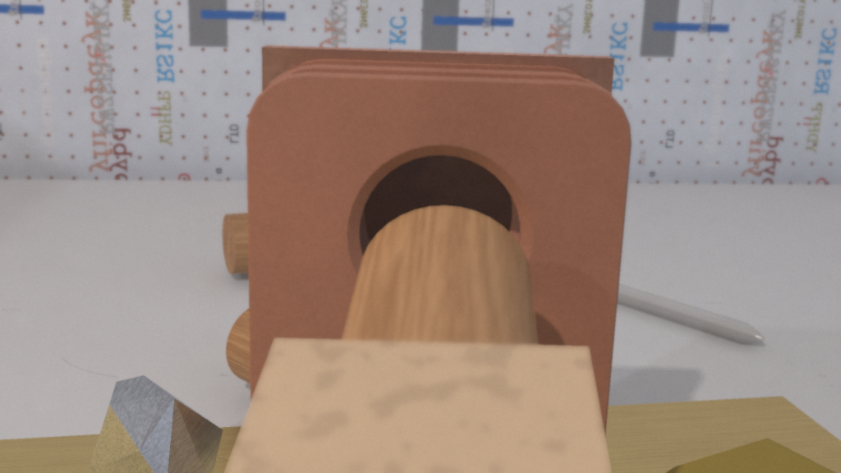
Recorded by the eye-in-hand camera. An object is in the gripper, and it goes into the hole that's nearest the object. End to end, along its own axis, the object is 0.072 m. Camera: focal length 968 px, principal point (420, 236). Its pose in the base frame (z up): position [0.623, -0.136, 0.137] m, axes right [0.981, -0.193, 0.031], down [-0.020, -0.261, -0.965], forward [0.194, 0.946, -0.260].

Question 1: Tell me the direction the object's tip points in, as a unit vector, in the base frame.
[0.24, 0.95, 0.18]
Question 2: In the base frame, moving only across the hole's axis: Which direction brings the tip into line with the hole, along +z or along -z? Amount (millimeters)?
+z, 3.2 mm
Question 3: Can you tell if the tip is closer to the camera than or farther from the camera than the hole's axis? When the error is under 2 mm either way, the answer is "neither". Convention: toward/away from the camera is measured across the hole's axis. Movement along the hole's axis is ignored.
Farther
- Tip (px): (444, 285)
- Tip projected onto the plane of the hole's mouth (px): (442, 254)
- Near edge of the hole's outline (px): (433, 157)
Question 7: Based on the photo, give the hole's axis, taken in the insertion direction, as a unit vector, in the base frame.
[0.19, 0.98, 0.00]
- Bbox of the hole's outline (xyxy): [359, 157, 521, 313]
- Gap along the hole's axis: 17.3 mm
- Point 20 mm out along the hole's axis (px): (442, 270)
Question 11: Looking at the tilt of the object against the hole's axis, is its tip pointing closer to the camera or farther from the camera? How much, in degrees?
Closer, 10°
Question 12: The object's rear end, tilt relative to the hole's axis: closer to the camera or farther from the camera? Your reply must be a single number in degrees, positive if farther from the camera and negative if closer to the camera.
10
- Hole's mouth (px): (440, 237)
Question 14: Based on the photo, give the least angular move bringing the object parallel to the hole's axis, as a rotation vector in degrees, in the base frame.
[-10, 2, 3]
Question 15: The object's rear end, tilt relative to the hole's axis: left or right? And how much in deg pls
Left, 4°
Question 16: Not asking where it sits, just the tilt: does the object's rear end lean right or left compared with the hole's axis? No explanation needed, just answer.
Left
